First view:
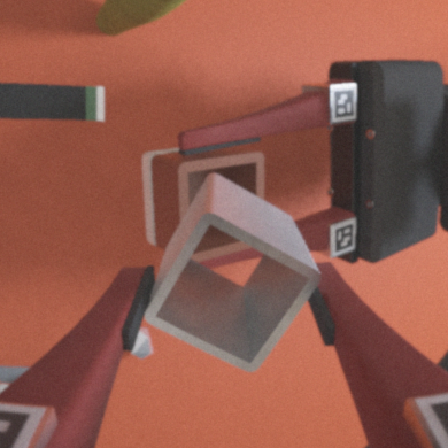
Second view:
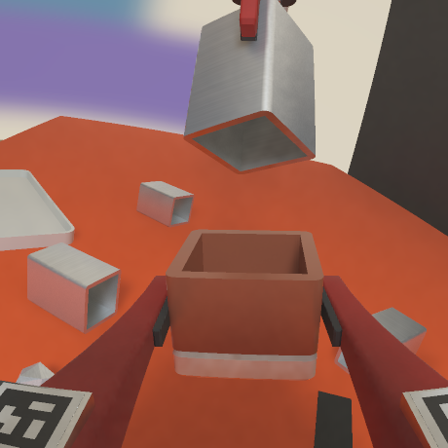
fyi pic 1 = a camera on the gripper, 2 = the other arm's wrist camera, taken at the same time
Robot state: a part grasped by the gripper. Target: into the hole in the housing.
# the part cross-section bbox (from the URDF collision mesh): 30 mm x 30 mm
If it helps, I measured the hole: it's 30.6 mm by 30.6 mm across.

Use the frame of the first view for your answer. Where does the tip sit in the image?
(228, 235)
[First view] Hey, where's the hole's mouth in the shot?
(224, 207)
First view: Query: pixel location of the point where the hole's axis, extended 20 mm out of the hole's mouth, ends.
(258, 220)
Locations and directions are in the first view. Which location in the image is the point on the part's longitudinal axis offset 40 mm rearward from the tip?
(231, 288)
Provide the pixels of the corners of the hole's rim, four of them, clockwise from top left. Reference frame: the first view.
(187, 172), (256, 161), (256, 237), (190, 254)
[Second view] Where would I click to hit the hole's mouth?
(247, 250)
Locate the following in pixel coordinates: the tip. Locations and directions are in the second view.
(251, 147)
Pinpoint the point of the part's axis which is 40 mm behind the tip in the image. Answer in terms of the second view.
(257, 48)
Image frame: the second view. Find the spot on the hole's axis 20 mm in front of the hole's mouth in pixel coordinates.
(247, 178)
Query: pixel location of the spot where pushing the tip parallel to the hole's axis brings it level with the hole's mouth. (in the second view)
(251, 232)
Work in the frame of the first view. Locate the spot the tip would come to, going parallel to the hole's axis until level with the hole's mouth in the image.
(185, 215)
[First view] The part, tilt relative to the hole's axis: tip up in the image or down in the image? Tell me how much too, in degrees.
up, 15°
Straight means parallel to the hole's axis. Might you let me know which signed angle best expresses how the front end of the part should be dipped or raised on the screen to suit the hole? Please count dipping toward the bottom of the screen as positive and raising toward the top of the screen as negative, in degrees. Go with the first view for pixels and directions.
+15°
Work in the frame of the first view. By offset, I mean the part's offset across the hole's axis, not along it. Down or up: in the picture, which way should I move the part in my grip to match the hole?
up
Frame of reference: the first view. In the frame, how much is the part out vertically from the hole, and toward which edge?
8 mm, toward the bottom edge
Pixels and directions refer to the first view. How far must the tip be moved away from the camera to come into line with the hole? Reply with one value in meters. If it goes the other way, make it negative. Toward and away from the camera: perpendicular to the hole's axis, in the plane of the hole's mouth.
0.015
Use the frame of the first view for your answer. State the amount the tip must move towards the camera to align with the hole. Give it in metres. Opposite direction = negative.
-0.015
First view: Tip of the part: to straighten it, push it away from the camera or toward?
Toward
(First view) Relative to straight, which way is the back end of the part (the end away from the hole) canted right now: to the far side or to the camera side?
Camera side
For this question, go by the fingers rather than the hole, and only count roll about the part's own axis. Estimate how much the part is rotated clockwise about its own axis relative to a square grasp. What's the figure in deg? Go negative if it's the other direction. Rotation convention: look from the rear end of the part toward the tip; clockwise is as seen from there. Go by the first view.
31
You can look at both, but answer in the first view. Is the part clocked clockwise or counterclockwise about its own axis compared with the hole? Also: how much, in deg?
clockwise, 31°
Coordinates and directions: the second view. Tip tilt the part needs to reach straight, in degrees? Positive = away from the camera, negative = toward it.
+35°
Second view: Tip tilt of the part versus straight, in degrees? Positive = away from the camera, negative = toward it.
-35°
